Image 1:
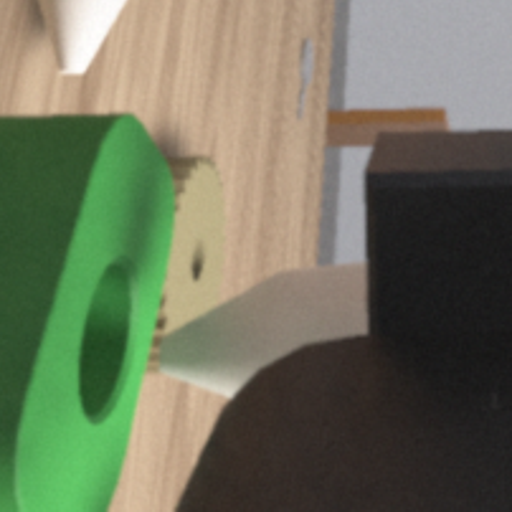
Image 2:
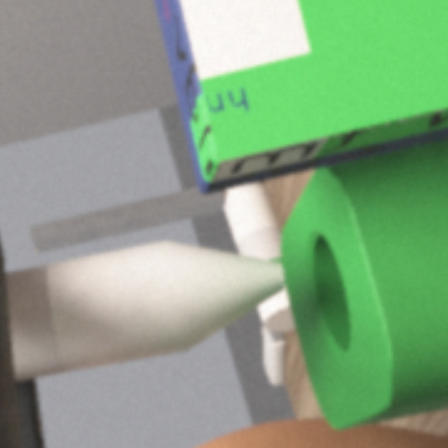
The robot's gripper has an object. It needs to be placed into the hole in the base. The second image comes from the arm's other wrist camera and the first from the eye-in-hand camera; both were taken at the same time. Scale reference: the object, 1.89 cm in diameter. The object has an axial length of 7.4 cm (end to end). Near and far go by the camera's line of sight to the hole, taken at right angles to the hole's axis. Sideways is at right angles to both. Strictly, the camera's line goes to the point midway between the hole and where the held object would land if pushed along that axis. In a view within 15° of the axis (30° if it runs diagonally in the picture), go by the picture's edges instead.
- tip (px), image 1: [163, 354]
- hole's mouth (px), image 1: [111, 336]
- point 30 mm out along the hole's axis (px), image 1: [320, 331]
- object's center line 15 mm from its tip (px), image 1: [268, 342]
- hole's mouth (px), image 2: [327, 294]
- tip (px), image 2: [280, 276]
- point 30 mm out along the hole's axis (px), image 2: [144, 333]
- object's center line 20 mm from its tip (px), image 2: [158, 299]
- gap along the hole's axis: 7 mm
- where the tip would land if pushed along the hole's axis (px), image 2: [321, 267]
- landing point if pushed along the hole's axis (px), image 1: [118, 355]
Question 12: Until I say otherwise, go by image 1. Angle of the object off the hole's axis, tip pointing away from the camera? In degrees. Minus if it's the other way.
-5
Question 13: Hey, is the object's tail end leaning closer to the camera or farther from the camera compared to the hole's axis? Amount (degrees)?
5° farther
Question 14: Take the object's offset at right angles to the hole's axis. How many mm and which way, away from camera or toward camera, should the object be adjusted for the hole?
4 mm toward the camera.
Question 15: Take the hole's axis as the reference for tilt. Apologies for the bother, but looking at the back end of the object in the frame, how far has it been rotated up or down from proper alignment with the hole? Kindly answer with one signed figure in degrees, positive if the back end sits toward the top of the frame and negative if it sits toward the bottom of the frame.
+5°
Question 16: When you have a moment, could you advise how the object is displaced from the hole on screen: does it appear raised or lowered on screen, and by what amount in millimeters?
Lowered, 2 mm
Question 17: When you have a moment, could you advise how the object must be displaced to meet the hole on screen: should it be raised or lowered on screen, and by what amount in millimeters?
Raised, 2 mm
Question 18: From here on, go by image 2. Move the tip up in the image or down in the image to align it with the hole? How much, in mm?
4 mm down
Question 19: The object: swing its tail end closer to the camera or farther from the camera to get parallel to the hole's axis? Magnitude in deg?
6° closer
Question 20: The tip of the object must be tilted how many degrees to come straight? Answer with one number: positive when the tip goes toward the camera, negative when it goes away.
-6°
